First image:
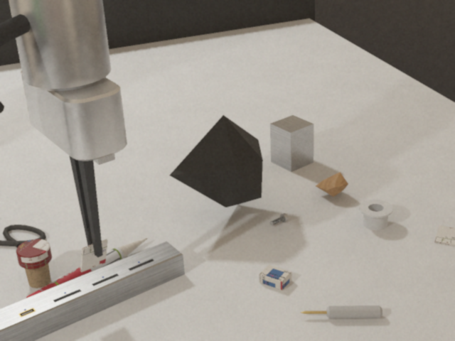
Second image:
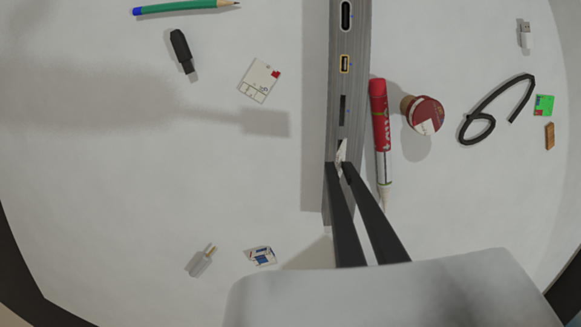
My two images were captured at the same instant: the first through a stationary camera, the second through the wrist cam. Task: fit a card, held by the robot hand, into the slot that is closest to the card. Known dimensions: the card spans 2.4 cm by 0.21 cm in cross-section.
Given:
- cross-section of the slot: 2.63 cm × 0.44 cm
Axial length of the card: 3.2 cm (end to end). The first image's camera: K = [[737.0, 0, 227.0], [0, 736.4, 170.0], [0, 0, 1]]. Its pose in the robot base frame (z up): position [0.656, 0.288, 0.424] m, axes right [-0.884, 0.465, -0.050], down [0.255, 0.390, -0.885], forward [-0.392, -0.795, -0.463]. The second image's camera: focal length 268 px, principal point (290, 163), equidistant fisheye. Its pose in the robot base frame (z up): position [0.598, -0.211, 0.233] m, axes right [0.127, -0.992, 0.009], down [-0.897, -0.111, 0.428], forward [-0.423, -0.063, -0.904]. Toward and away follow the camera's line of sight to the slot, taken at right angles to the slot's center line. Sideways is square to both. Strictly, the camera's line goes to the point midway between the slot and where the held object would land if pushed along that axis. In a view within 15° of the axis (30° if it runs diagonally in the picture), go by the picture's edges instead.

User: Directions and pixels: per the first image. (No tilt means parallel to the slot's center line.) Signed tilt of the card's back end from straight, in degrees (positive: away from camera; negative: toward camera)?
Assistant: -19°

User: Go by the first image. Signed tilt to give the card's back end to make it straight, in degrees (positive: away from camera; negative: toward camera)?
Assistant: +19°

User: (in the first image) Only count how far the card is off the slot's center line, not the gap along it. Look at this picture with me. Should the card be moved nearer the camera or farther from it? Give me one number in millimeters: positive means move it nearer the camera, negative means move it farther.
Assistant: -3.5 mm

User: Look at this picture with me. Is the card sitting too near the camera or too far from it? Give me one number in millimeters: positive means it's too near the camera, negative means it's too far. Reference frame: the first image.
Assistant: +3.5 mm

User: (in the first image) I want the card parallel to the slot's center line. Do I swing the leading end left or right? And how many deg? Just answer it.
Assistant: Right, 9°

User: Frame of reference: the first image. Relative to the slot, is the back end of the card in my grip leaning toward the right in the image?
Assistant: Yes

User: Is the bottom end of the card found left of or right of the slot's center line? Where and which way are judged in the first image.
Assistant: Left

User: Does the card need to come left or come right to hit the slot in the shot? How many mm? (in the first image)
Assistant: Right, 9.1 mm
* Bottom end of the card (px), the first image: (93, 266)
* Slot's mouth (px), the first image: (105, 279)
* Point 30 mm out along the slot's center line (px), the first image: (101, 252)
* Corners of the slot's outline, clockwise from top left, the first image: (91, 284), (116, 273), (119, 275), (93, 286)
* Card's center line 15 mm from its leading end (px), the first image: (93, 256)
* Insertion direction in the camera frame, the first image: [0.05, 0.89, 0.46]
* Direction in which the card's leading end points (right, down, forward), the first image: [-0.18, 0.71, 0.68]
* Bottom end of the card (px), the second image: (344, 152)
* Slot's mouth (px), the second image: (339, 154)
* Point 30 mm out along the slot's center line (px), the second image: (346, 169)
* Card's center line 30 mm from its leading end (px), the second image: (337, 169)
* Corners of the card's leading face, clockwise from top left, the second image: (344, 137), (347, 138), (344, 166), (342, 165)
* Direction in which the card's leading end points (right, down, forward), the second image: [0.34, -0.42, 0.84]
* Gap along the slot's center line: 0.0189 m
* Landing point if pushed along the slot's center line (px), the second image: (340, 143)
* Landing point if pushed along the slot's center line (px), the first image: (95, 283)

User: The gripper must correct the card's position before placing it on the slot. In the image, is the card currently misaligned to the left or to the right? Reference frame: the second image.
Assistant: To the right
